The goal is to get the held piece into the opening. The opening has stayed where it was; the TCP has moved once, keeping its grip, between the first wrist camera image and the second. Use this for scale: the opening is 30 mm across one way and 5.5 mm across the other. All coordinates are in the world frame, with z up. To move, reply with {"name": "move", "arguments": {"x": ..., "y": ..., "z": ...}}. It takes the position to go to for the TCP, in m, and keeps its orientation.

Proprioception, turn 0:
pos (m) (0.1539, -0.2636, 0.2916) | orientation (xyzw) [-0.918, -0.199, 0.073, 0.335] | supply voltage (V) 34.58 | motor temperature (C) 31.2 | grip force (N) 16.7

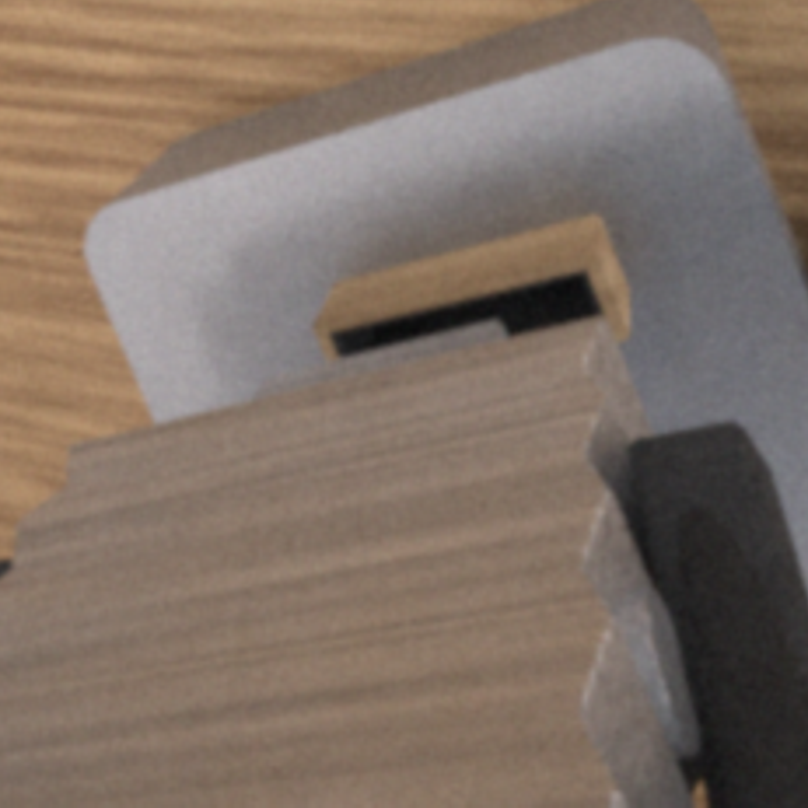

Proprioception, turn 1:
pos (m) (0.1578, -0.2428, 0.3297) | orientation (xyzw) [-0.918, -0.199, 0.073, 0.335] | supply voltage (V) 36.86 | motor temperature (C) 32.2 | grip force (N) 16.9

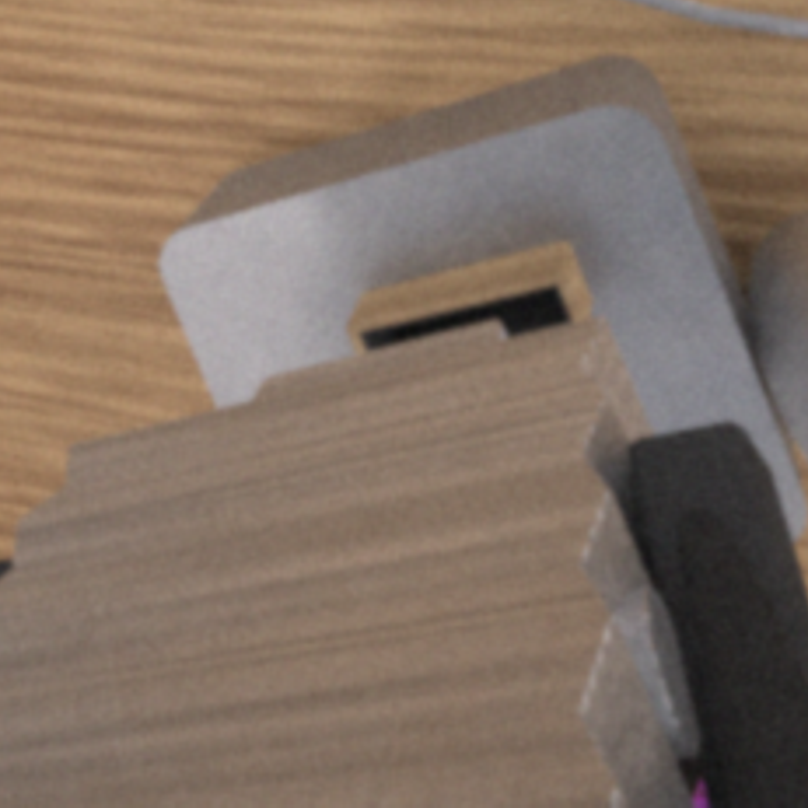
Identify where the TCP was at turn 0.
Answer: (0.1539, -0.2636, 0.2916)
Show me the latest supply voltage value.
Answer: 36.86 V
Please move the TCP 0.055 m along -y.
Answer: {"name": "move", "arguments": {"x": 0.1578, "y": -0.2978, "z": 0.3297}}
